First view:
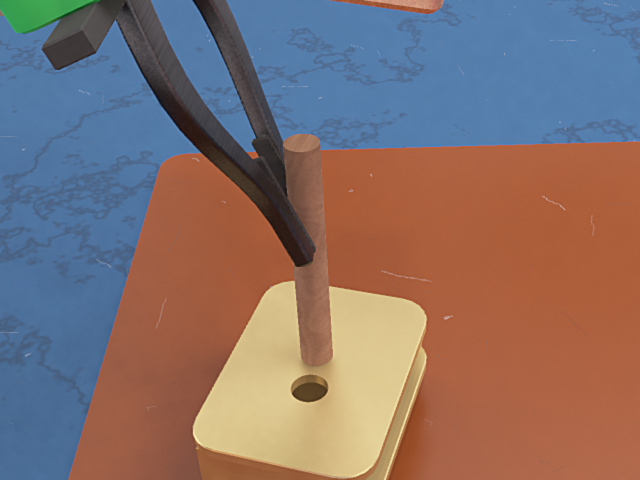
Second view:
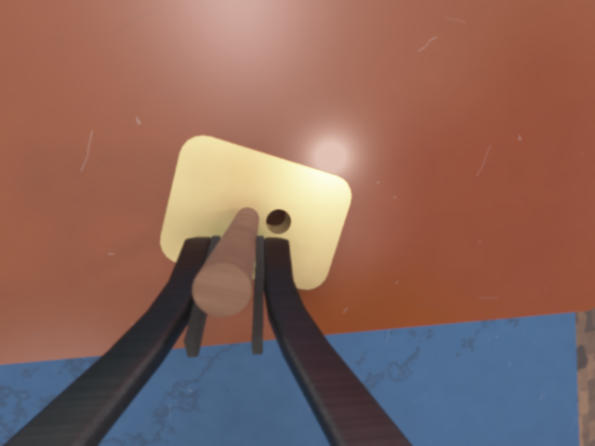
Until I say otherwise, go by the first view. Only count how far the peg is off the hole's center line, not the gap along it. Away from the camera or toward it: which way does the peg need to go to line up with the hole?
toward
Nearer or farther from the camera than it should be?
farther
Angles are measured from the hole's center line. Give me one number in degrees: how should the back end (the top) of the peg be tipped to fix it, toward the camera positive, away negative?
+4°
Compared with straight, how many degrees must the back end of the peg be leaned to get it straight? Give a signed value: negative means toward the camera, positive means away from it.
-4°
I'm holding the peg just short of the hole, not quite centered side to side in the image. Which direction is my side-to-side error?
Rightward.
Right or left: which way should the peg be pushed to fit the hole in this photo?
It should be pushed to the left.
